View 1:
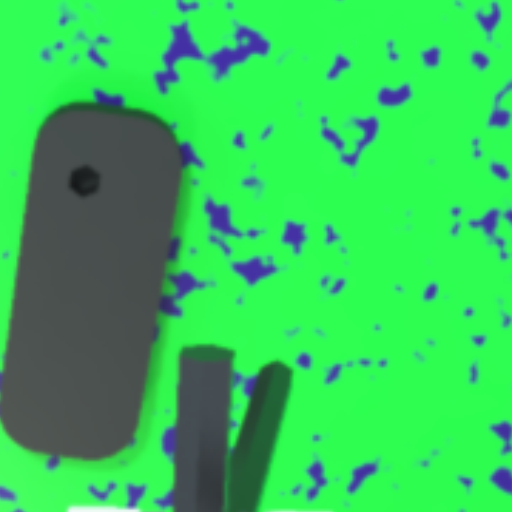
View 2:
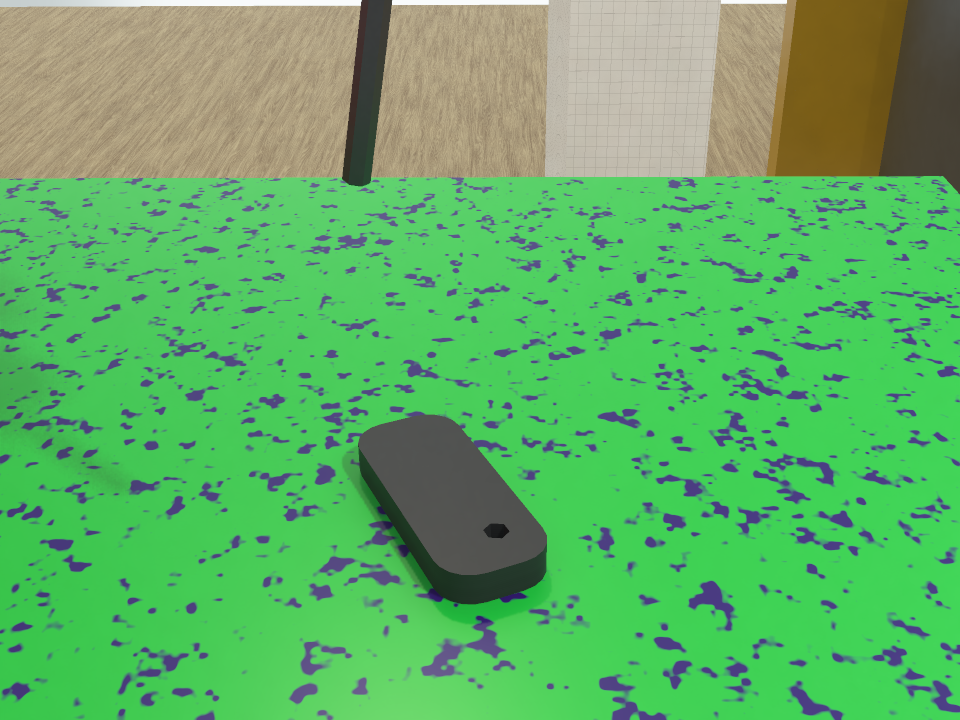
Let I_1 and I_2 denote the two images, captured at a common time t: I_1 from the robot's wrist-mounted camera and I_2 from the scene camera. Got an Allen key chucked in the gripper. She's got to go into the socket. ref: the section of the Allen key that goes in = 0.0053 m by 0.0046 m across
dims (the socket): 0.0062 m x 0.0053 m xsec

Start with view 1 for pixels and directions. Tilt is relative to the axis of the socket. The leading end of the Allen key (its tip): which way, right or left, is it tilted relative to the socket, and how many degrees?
Right, 10°
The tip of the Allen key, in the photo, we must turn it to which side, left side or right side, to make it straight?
left
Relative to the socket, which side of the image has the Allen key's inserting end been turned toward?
Right
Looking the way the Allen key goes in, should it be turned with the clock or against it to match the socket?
With it
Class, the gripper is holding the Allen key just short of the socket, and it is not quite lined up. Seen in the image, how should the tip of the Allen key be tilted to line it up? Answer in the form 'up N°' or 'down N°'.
up 2°
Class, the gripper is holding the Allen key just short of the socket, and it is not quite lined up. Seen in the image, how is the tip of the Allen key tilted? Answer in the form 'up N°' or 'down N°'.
down 2°
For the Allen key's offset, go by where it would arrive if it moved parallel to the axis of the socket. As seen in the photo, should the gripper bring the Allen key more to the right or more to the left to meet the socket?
It should bring it more to the left.
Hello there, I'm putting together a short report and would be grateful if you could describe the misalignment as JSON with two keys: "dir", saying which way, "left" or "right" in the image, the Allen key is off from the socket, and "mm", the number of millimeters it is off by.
{"dir": "right", "mm": 27.8}
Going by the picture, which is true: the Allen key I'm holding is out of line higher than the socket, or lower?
lower
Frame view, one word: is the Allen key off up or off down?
down
